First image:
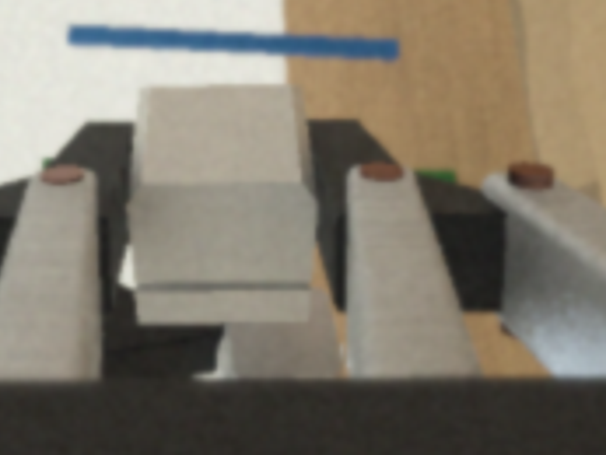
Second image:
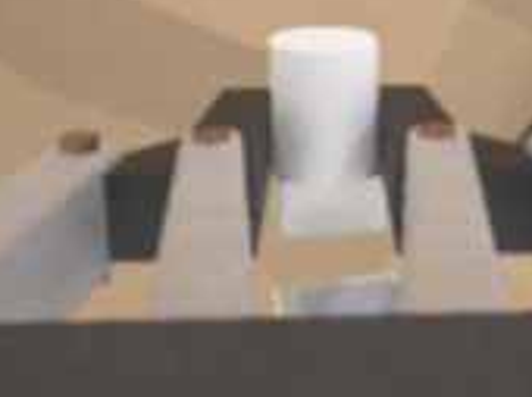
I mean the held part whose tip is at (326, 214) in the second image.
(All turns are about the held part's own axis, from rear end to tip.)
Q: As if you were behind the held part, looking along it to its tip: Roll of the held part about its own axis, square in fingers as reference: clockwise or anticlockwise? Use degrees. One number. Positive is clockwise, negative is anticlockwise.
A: -8
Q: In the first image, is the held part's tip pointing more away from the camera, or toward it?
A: toward
